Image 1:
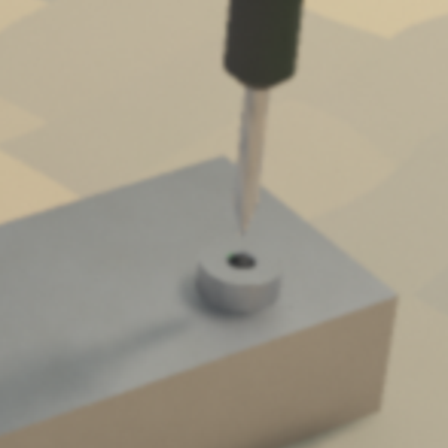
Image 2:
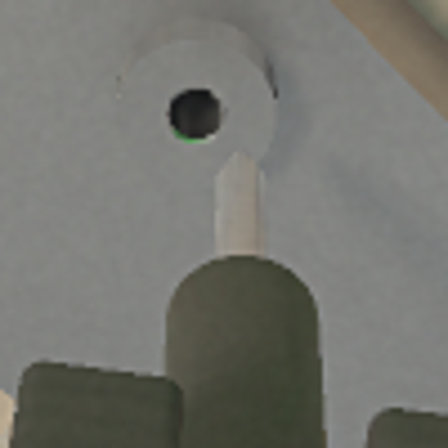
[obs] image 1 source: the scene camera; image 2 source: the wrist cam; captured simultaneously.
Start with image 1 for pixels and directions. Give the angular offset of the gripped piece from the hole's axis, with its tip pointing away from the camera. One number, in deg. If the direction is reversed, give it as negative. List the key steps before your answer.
If it were straight, the gripped piece would be seen about 56° from end-on
It's seen about 56° from end-on
Its tail end leans 56 - 56 = 0°
Answer: 0

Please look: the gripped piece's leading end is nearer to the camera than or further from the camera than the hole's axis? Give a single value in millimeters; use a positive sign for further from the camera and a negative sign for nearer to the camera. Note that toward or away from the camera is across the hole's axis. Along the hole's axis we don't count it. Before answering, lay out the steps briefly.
Image 1: tip at (242, 234), hole at (241, 260)
Image 2: tip at (240, 152), hole at (195, 115)
Let g be the gap along the axis, d the offset away from image 1's camera, and s the offset to the right in image 1
s ≈ -0.3 mm
In image 1 it looks 3.3 mm out along the axis: 0.83 g + 0.56 d = 3.3
In image 2 it looks 3.2 mm across the axis (right is positive): -0.99 d - 0.11 s = 3.2
Solving: g = 6.1 mm, d = -3.2 mm
Answer: -3.2

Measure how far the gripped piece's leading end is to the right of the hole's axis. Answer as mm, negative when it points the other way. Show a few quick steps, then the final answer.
Tip at (242, 234), hole at (241, 260)
Gap along the axis ≈ 6.1 mm
Pushed straight in, it lands at (237, 273)
Its miss has a component of 2.4 px to the left
Scale that way ≈ 7.75 px/mm
Offset = 2.4 / 7.75 = 0.3 mm
Answer: -0.3
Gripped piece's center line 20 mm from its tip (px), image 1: (255, 103)
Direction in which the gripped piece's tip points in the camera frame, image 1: [-0.04, 0.87, 0.49]
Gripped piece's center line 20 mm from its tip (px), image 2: (241, 283)
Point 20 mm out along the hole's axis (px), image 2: (188, 234)
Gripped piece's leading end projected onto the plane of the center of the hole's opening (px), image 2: (241, 118)

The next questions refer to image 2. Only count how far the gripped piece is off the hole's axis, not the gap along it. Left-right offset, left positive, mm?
-3.2 mm
